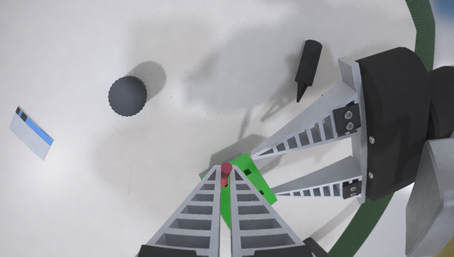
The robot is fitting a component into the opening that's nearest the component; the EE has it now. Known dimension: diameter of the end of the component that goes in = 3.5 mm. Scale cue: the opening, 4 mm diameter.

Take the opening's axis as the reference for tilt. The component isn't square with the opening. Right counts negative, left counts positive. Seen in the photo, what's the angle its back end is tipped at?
-3°

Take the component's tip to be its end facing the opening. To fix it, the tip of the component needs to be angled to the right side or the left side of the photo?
It needs to be angled to the right side.

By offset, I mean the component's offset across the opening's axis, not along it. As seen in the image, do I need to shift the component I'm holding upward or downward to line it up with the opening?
upward

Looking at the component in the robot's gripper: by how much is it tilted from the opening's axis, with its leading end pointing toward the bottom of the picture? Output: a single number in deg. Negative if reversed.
0
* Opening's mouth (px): (225, 184)
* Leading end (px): (222, 185)
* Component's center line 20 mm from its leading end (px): (224, 178)
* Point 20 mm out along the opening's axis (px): (225, 178)
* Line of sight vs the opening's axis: 12°
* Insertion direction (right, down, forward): [0.00, 0.47, 0.88]
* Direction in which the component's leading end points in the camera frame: [-0.06, 0.47, 0.88]

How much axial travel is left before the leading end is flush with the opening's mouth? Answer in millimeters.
Can't tell exactly when looking along the axis: roughly 3 to 19 mm. A side view would settle it.
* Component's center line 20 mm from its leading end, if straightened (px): (222, 178)
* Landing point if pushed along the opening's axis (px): (222, 188)
